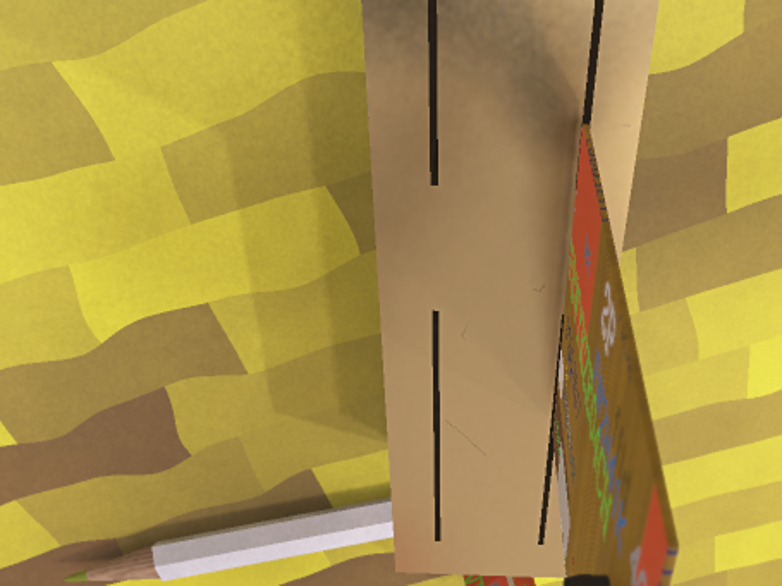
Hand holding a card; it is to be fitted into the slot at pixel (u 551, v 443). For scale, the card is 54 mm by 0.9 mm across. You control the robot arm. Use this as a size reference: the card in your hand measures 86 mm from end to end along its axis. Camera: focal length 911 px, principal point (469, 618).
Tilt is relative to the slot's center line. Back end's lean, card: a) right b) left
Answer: a
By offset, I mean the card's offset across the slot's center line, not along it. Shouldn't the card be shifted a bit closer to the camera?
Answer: No
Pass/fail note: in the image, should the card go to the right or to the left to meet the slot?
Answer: To the left
